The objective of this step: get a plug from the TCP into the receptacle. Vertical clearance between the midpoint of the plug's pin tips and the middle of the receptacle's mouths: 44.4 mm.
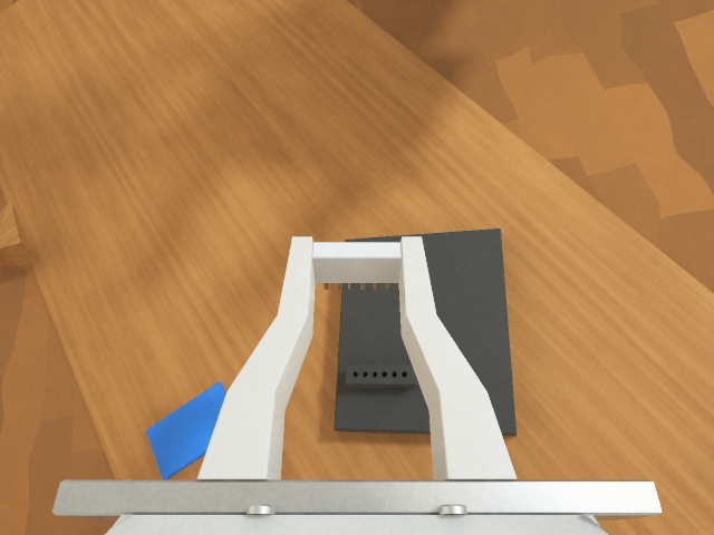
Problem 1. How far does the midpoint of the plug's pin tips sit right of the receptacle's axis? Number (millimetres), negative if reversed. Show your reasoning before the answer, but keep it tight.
Leading end at (357, 287), receptacle at (379, 374)
Gap along the axis ≈ 44.4 mm
Pushed straight in, it lands at (387, 329)
Its miss has a component of 8.7 px right
Scale that way ≈ 2.77 px/mm
Offset = 8.7 / 2.77 = 3.1 mm
=> 3.1

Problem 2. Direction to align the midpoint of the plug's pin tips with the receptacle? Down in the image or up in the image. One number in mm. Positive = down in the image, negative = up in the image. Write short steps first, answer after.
Leading end at (357, 287), receptacle at (379, 374)
Gap along the axis ≈ 44.4 mm
Pushed straight in, it lands at (387, 329)
Its miss has a component of 44.3 px up in the image
Scale that way ≈ 2.78 px/mm
Offset = 44.3 / 2.78 = 15.9 mm
=> 15.9

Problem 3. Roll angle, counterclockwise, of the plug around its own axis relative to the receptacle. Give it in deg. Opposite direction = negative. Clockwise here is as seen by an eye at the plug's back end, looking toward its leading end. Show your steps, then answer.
Across its leading end, its midline runs from (324, 287) to (389, 287)
Matched to the receptacle, that would run from (324, 286) to (389, 289)
So it's rolled about 3° counterclockwise
=> 3

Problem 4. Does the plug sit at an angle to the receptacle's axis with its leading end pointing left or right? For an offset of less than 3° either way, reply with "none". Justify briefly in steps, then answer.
Leading end at (357, 287)
20 mm back along its center line: (357, 250)
If it were straight, that would be at (336, 260)
The difference has a component of 19.3 px right
At about 3.97 px/mm, that's 19.3 / 3.97 = 4.9 mm
Its back end leans asin(4.9 / 20) = 14° that way, so its leading end points left
=> Left

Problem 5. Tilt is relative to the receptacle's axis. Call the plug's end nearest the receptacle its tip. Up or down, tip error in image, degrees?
Down 7°
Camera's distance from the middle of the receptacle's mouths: 17.6 cm
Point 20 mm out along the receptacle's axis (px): (366, 362)
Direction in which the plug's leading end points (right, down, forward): [0.00, 0.50, 0.87]
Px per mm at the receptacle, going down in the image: 2.9
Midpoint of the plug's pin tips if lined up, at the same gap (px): (345, 344)
